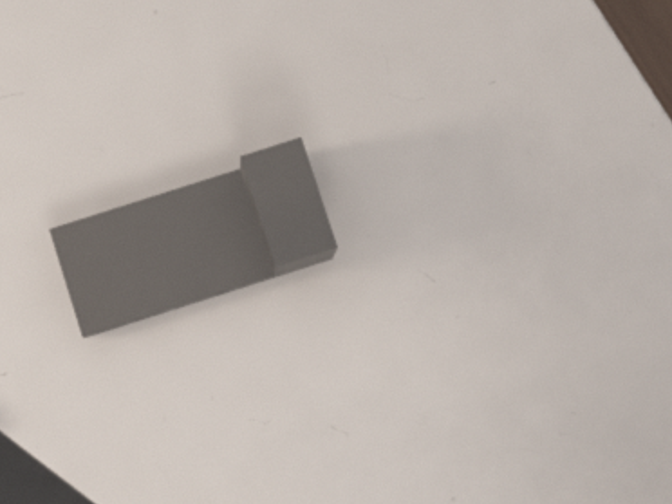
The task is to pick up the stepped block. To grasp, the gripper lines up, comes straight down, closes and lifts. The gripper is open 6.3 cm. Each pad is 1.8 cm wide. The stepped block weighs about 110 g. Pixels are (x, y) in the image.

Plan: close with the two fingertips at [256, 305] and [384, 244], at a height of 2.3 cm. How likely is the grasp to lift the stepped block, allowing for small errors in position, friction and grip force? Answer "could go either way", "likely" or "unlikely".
could go either way
